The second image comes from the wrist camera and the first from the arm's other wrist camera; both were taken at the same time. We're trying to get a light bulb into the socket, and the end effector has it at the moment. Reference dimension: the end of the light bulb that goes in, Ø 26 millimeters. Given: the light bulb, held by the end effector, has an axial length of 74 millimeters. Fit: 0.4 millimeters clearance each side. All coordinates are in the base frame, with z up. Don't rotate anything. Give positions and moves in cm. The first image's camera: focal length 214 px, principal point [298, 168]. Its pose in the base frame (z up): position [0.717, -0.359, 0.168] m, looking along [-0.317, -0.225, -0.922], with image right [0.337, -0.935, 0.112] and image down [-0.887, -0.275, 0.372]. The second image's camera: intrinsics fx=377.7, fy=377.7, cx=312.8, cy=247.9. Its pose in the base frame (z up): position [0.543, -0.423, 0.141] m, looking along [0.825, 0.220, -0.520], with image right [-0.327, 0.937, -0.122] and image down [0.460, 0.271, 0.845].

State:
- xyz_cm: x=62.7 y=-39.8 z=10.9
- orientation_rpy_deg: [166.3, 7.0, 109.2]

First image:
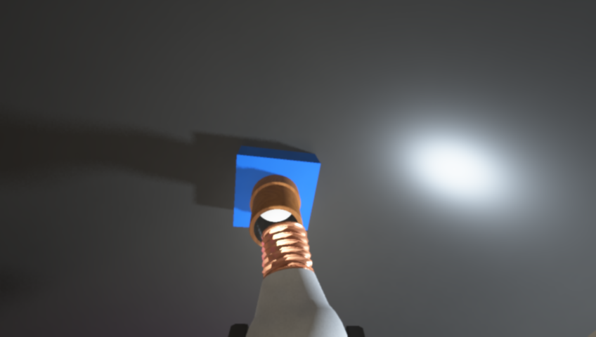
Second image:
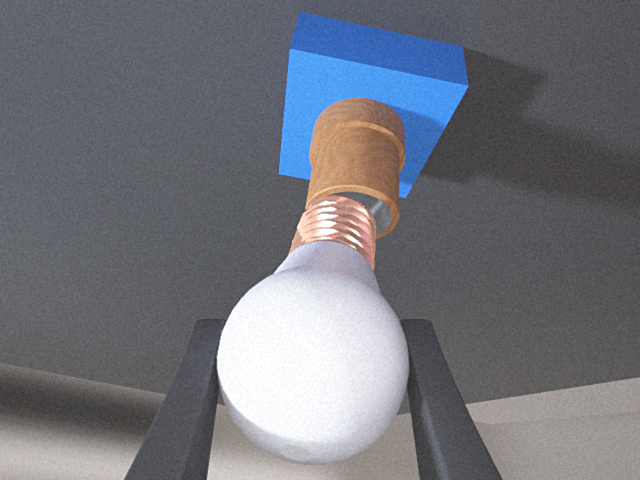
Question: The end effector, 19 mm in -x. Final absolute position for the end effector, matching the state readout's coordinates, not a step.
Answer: x=60.8 y=-39.8 z=10.9
